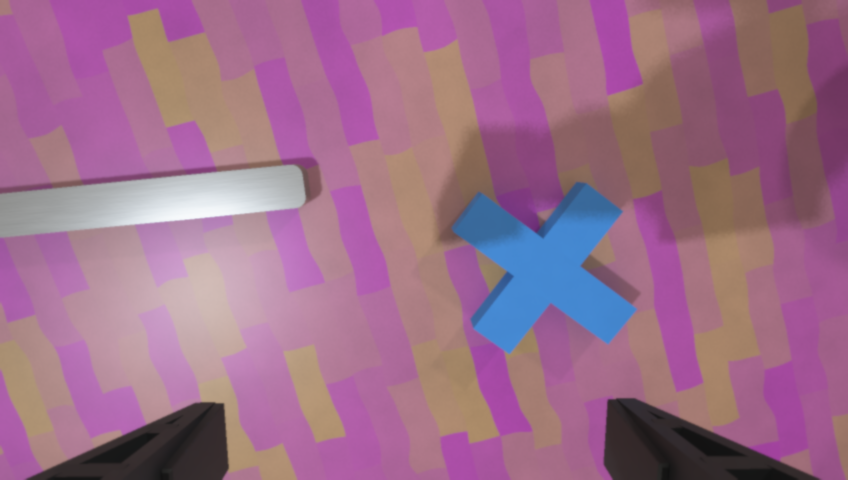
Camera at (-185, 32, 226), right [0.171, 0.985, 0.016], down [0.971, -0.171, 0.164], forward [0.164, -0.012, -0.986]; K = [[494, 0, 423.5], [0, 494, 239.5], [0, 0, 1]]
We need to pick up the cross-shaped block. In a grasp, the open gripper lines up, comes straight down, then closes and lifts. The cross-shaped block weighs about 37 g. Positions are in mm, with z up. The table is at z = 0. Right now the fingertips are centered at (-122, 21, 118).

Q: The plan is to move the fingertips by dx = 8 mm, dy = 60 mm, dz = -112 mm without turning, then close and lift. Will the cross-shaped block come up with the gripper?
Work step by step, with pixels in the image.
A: Open fingertips: (451, 294) and (644, 293)
Their height above the table: 6 mm
Way in: clear.
The fingers overlap it by 7 mm from their tips.
Width at the pads: 69 mm
Once gripped, the pads press on it about 15° from head-on.
Weight: about 37 g
Center of mass: (543, 267), 13 mm horizontally from the middle of where it's gripped
The pads can hold that.
Answer: Yes.

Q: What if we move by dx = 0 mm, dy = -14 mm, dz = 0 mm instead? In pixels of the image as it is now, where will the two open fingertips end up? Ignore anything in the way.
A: (167, 445) and (545, 441)

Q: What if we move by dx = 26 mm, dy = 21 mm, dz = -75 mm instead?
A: (368, 379) and (594, 377)

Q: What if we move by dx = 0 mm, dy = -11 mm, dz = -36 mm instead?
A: (235, 376) and (524, 373)

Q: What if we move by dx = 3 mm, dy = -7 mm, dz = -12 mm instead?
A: (219, 424) and (561, 420)
